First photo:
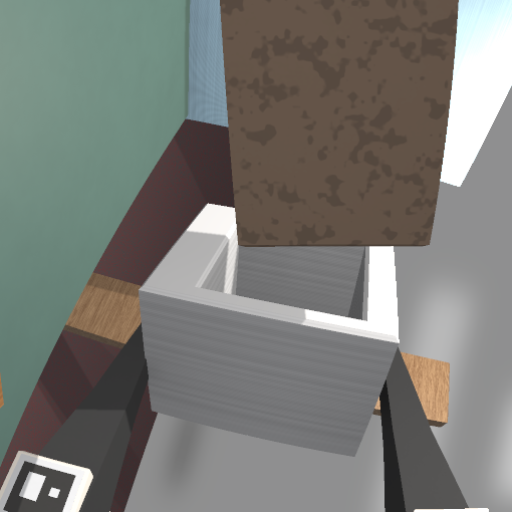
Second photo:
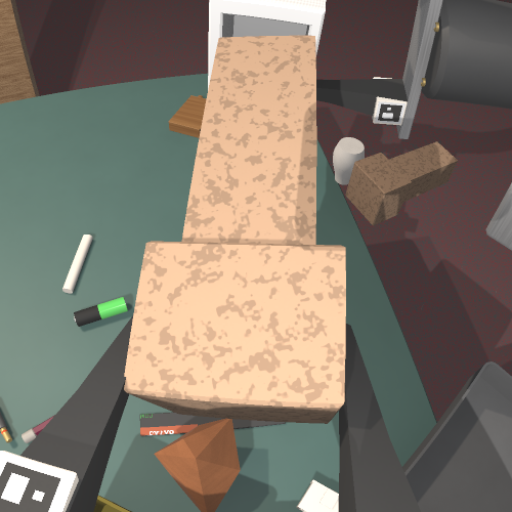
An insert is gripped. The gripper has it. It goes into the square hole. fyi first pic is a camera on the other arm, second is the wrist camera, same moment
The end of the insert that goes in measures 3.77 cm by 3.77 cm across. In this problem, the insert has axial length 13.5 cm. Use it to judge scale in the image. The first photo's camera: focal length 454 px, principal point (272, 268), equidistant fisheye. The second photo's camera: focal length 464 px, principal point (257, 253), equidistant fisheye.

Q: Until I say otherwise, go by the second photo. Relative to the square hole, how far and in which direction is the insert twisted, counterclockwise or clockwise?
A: It's twisted 9° counterclockwise.
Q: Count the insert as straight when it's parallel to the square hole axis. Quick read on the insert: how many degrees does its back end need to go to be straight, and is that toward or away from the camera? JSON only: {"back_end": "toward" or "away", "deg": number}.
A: {"back_end": "toward", "deg": 7}
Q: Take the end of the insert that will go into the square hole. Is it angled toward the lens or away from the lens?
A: Toward the lens
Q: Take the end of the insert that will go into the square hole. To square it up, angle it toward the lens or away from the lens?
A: Away from the lens
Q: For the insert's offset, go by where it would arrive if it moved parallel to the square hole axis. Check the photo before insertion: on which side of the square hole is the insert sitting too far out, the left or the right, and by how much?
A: The right, 4.8 mm
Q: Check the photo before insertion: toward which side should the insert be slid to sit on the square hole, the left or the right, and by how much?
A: The left, 4.8 mm
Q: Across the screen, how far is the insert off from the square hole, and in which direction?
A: 4.8 mm to the right
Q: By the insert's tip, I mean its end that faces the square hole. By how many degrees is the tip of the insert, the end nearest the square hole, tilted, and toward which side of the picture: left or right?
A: 5° to the left
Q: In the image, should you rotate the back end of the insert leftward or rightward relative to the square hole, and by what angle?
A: Leftward, 5°
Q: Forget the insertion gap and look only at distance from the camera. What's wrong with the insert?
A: Too close to the camera.
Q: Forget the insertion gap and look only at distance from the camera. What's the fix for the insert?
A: Move it away from the camera.
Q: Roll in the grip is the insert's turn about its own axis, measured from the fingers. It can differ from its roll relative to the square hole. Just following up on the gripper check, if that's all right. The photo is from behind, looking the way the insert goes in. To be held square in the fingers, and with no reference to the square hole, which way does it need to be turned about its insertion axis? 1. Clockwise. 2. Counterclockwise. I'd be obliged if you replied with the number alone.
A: 1
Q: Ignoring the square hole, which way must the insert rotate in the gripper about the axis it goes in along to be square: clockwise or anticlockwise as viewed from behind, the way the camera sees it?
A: clockwise
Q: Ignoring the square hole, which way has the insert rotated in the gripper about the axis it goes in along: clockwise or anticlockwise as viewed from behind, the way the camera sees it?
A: anticlockwise
